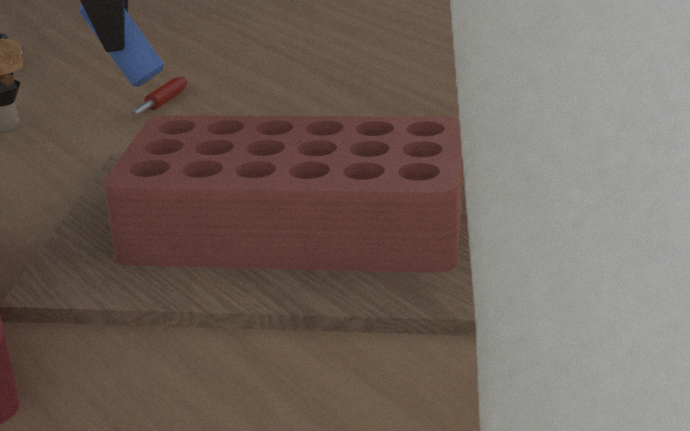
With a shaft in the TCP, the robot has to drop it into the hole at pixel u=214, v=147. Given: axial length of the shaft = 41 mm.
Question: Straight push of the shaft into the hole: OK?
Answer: No. Tilt the shaft's tail end 29° right and 20° toward the camera, pivoting on its bottom. Move the shaft 23.5 mm right and 10.6 mm toward the camera. Then push it straight in.
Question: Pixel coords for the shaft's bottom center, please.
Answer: (150, 78)
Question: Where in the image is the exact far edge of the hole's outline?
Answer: (213, 139)
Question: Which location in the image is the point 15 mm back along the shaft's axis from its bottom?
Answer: (129, 49)
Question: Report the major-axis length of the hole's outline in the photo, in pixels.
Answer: 39 px
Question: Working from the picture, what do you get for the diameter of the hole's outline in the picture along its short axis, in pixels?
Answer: 15 px
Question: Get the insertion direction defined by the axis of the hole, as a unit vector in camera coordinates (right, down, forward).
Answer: [0.04, 0.89, 0.45]
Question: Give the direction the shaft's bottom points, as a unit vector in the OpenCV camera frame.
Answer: [0.56, 0.81, 0.17]
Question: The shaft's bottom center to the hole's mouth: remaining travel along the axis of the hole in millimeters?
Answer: 30.0 mm
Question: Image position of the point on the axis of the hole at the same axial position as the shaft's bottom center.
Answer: (207, 81)
